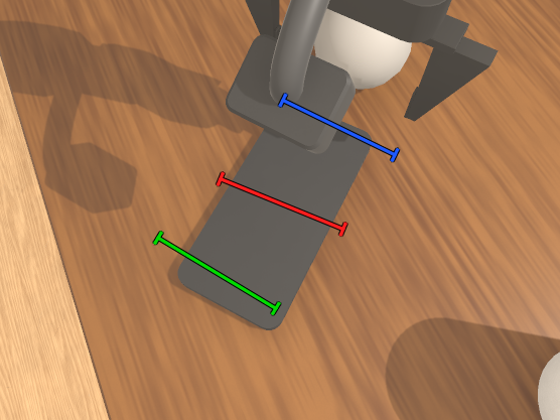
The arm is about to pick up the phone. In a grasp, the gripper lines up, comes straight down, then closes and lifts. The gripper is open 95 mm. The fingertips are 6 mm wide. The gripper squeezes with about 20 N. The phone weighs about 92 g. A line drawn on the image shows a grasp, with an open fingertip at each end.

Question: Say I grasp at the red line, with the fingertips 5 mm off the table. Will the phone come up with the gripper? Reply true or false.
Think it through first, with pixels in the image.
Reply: Open fingertips: (220, 178) and (343, 229)
Way in: clear.
The fingers overlap it by 4 mm from their tips.
Width at the pads: 76 mm
Once gripped, the pads press on it head-on.
Weight: about 92 g
Center of mass: (280, 205), 3 mm horizontally from the middle of where it's gripped
The pads can hold that.
Answer: true
